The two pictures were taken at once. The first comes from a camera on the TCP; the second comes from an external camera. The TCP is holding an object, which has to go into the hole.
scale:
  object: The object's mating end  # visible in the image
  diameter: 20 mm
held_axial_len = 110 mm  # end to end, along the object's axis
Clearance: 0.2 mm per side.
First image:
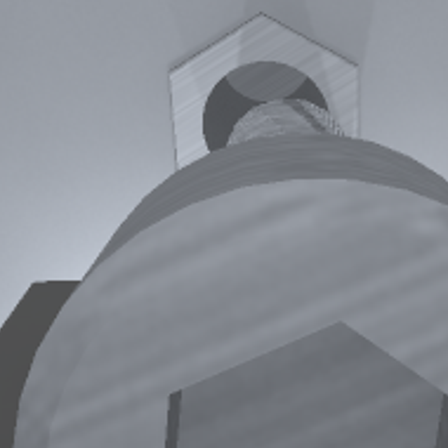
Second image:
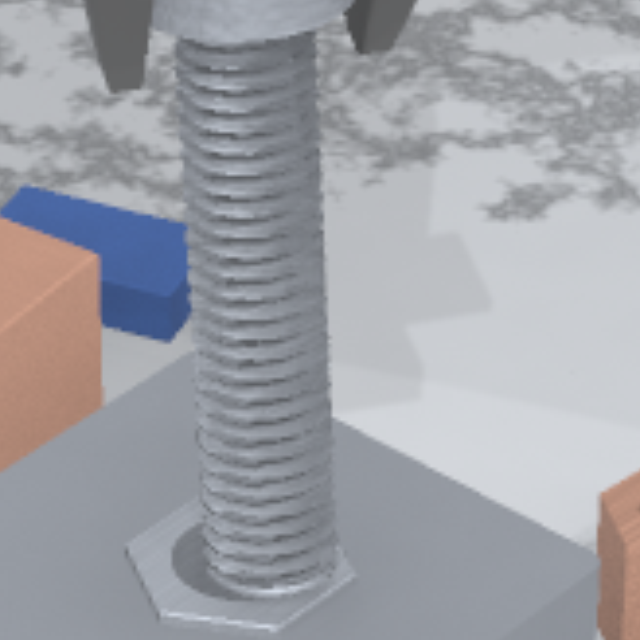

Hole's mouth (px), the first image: (266, 125)
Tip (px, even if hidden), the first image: (287, 158)
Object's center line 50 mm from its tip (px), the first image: (294, 227)
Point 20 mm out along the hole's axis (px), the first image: (266, 159)
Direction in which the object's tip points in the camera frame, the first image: [-0.07, -0.25, 0.97]
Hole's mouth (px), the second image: (240, 557)
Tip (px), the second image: (271, 565)
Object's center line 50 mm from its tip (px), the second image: (256, 259)
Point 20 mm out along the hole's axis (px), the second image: (239, 447)
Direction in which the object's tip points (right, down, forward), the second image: [0.07, 0.88, 0.47]
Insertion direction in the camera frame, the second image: [0.03, 0.82, 0.57]
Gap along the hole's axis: 2 mm
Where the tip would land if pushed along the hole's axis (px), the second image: (271, 574)
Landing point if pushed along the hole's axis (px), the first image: (287, 156)
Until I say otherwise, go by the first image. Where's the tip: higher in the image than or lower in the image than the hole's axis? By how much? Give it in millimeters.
Lower, 5 mm
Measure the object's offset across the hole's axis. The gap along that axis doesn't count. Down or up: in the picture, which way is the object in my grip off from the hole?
down
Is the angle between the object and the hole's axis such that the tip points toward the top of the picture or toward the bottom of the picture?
Down
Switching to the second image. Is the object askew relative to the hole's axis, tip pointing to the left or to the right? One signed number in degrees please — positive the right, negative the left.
2
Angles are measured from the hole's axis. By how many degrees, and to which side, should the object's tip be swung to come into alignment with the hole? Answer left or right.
2 degrees, left
